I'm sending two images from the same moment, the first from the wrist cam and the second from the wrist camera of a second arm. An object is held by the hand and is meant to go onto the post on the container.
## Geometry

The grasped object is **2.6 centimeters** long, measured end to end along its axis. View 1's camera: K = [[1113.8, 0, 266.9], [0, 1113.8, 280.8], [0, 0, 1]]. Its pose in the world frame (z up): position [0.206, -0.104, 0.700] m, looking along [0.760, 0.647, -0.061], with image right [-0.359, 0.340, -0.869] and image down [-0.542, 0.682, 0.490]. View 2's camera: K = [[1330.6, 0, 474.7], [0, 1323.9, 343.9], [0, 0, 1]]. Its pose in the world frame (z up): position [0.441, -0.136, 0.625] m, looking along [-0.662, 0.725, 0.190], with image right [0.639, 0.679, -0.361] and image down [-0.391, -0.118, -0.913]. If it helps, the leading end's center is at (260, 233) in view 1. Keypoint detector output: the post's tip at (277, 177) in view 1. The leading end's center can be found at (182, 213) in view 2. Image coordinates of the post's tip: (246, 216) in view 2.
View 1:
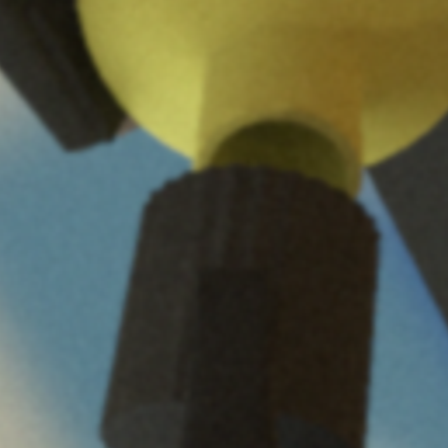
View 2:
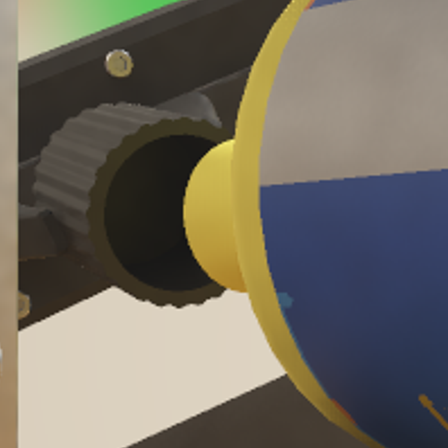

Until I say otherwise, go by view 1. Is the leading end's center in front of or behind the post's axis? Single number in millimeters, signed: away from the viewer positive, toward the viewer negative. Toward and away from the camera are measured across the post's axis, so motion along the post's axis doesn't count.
-1

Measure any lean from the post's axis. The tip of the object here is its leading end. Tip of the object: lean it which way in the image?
Left

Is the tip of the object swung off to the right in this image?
Yes.

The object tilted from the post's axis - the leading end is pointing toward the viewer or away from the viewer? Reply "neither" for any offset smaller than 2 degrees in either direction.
Toward

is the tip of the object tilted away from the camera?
no
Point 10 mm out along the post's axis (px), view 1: (275, 233)
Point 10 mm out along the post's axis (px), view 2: (201, 219)
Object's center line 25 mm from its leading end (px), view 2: (122, 190)
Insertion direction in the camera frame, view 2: [0.73, 0.02, -0.68]
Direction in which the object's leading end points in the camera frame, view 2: [0.54, 0.22, -0.81]
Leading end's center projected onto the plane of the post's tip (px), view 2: (234, 210)
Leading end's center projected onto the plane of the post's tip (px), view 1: (264, 167)

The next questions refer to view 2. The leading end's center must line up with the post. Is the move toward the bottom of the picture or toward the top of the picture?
Down

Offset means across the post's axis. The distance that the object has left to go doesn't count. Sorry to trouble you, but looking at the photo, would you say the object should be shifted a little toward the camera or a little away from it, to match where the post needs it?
away
